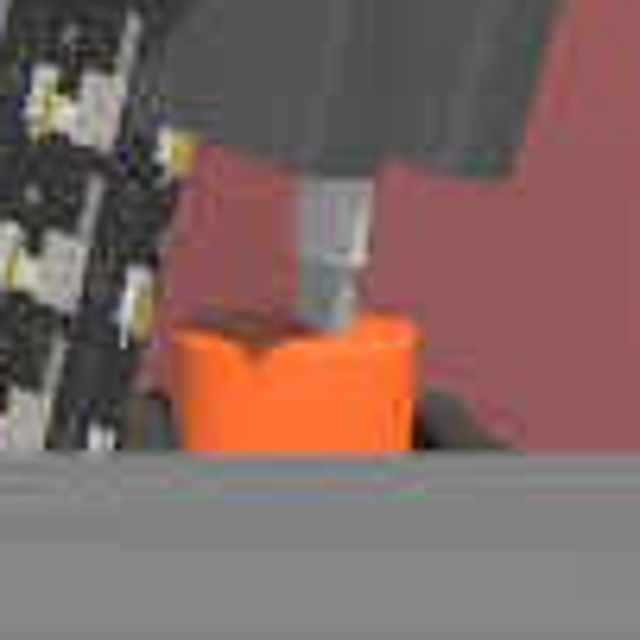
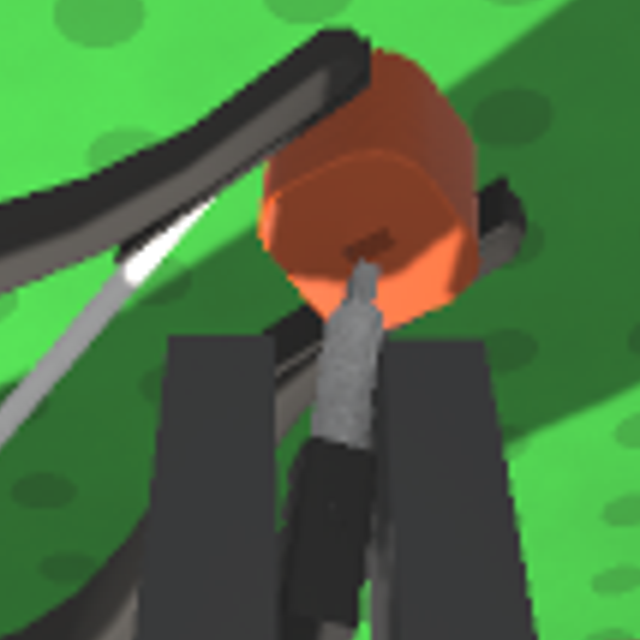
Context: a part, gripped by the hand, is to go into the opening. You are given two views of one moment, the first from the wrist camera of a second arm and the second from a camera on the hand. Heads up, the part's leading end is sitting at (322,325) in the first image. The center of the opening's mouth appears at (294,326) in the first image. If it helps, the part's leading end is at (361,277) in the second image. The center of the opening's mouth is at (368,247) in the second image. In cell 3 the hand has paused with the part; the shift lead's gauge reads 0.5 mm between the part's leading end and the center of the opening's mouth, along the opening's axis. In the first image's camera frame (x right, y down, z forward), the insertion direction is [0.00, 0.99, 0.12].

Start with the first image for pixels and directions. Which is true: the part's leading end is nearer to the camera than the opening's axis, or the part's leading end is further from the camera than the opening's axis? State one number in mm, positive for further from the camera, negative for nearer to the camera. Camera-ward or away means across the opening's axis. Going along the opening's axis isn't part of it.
-2.1

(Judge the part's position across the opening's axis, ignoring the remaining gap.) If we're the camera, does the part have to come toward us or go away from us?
away from us

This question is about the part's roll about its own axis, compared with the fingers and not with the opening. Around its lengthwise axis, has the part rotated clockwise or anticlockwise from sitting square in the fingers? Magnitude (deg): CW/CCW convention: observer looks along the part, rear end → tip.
Hard to tell from this view: somewhere between 24° clockwise and 7° anticlockwise. A closer look or another angle would help.

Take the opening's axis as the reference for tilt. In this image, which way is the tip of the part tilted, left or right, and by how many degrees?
Left, 4 degrees

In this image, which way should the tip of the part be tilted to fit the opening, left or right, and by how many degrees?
Right, 4 degrees

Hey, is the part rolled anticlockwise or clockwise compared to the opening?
anticlockwise

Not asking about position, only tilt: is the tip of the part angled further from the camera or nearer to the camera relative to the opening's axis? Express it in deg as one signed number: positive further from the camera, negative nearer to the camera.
8

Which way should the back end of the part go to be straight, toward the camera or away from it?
Away from the camera, by 8°.
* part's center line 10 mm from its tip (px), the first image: (334,194)
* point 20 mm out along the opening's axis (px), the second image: (364,411)
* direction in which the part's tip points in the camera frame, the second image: [0.15, -0.80, 0.58]
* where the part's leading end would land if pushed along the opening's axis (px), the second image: (361,273)
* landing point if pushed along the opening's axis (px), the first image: (322,331)
